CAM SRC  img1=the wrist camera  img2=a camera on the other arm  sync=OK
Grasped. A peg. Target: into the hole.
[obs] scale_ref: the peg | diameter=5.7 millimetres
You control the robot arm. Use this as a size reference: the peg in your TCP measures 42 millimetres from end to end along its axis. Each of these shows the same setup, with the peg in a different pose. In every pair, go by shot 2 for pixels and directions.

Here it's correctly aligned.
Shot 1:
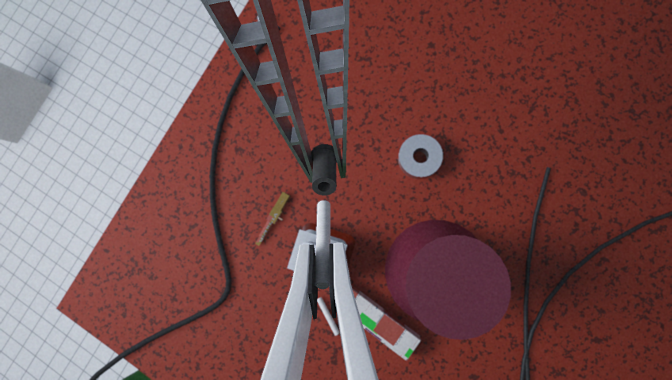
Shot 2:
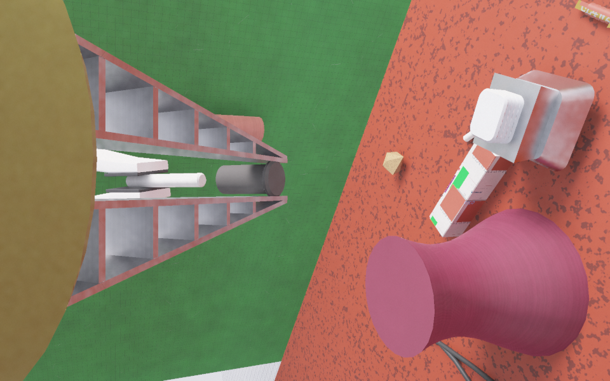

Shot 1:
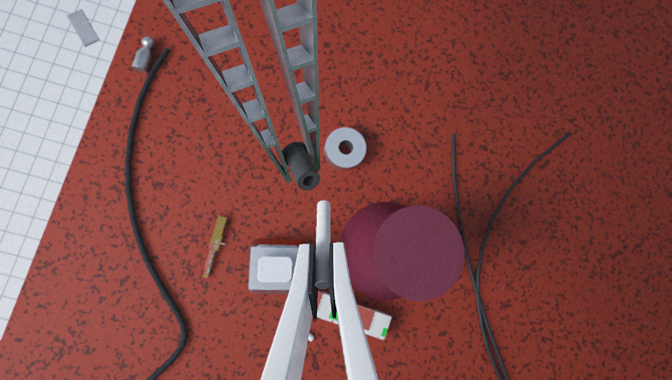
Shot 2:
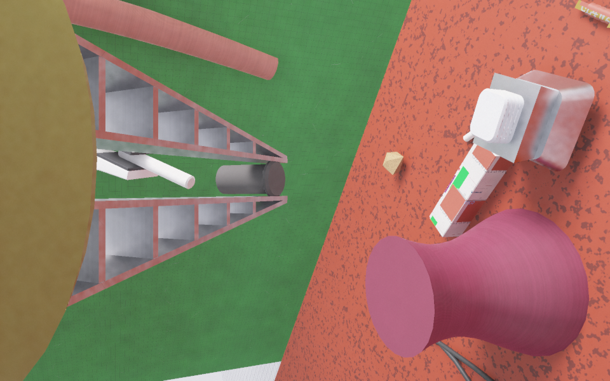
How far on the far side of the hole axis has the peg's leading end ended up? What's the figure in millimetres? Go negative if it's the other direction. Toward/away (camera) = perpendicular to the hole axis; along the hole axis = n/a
0.1

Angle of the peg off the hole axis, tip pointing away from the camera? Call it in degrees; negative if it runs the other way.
2

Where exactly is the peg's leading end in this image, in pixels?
[191, 182]

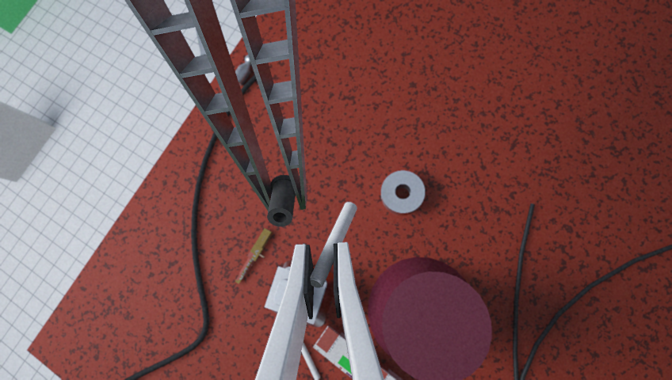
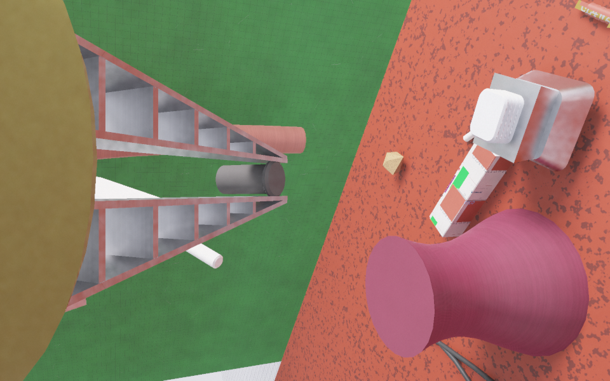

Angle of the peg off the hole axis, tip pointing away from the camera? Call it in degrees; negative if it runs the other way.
-1

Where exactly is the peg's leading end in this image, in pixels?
[218, 262]

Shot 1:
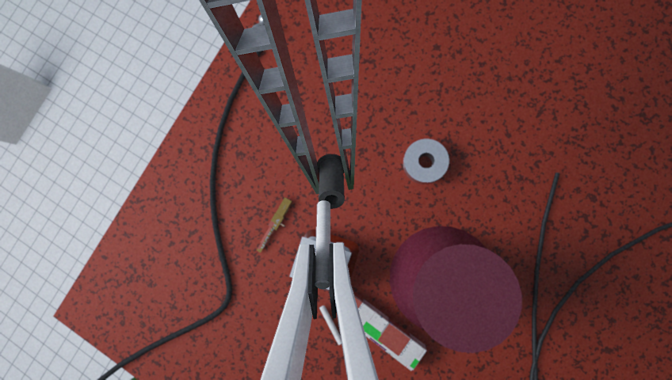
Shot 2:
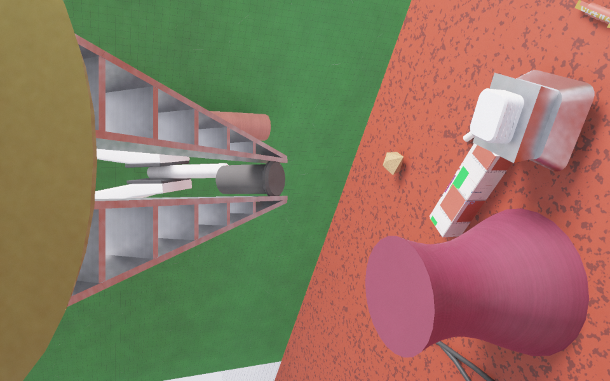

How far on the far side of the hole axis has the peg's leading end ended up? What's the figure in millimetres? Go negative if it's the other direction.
2.0

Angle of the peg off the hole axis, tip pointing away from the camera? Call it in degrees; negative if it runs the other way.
0

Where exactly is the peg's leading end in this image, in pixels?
[227, 170]
